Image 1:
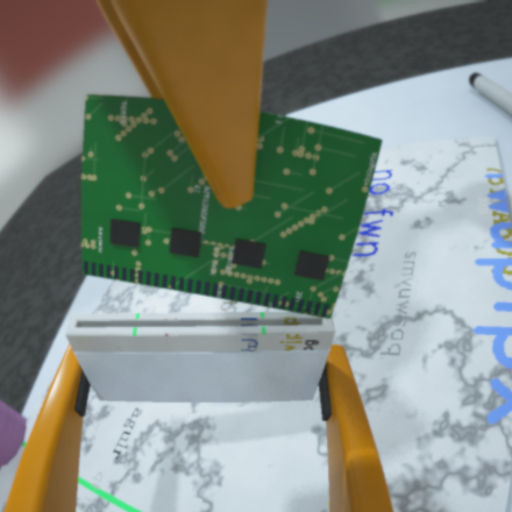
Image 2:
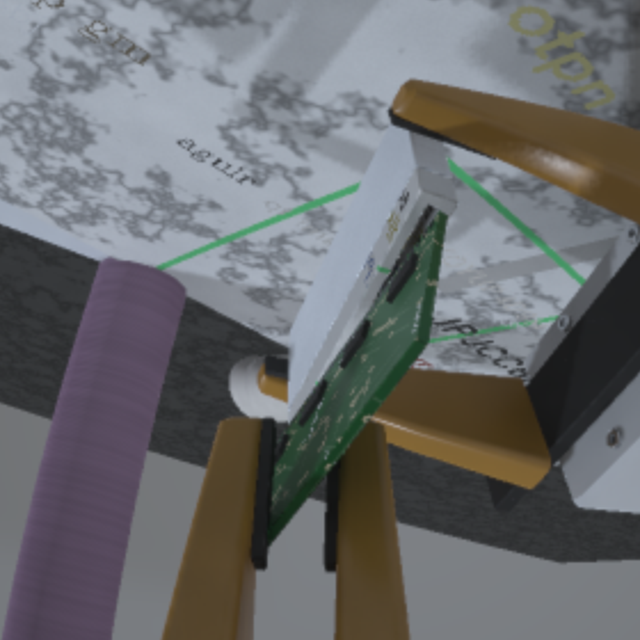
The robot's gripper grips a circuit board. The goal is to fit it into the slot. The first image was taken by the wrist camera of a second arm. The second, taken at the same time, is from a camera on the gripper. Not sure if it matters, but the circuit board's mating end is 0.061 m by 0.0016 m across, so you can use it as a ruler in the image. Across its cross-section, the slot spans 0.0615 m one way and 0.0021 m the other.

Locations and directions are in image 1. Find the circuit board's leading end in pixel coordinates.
(204, 294)
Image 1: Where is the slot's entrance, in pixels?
(197, 322)
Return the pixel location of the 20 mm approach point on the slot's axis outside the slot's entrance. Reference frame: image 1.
(191, 259)
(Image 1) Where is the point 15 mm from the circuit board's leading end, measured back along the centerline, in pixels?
(212, 235)
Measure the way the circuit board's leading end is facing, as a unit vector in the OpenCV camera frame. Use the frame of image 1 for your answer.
[-0.15, 0.83, 0.53]
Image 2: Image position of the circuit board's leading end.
(348, 346)
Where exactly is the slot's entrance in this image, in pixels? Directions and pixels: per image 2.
(361, 336)
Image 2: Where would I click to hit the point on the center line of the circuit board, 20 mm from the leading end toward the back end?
(327, 408)
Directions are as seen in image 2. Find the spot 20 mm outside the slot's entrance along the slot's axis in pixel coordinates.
(367, 417)
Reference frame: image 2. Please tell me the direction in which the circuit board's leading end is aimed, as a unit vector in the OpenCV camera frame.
[0.14, -0.51, 0.85]
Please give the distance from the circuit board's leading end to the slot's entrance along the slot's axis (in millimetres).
5.8 mm
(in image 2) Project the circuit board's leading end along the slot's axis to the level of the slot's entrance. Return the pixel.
(347, 324)
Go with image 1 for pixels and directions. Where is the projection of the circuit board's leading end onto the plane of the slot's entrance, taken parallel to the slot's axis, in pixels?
(205, 311)
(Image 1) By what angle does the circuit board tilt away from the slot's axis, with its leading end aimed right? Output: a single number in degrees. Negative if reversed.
-10
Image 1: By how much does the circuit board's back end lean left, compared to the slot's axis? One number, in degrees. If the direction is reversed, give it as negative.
-10
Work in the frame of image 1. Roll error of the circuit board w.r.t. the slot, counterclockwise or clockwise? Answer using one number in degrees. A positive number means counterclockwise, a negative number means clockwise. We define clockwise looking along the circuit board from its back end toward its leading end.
-8
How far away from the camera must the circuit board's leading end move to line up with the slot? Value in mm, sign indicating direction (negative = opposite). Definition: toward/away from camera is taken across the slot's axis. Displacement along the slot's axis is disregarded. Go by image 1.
-3.4
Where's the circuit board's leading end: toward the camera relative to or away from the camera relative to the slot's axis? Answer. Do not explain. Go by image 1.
away
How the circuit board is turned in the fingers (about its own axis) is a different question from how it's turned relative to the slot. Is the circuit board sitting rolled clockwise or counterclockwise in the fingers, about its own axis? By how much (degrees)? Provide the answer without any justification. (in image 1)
clockwise, 30 deg
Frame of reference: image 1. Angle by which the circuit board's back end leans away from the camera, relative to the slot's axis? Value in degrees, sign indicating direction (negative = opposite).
15
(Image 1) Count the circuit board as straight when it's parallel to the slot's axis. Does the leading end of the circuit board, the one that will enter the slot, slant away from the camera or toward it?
toward
